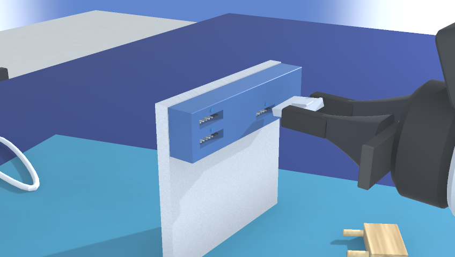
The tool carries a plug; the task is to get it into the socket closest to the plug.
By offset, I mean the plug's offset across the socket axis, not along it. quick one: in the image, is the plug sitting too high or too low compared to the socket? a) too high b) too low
a
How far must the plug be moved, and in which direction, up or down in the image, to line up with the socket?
6.3 mm down
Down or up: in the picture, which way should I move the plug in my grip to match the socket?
down
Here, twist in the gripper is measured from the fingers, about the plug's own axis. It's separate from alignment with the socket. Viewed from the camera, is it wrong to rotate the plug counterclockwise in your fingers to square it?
Yes
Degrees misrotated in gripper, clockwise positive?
-8°
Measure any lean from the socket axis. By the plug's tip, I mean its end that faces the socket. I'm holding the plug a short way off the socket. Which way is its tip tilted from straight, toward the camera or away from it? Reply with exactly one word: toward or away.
away
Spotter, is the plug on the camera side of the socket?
No
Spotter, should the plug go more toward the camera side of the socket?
Yes
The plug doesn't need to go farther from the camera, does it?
No, it doesn't.
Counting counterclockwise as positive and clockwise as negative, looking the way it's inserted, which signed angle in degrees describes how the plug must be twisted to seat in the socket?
-9°
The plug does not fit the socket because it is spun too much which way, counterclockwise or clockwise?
counterclockwise
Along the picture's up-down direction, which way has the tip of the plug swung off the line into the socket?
Downward
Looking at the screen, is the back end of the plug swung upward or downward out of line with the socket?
upward
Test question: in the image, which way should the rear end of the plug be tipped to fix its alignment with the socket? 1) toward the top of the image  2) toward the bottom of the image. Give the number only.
2
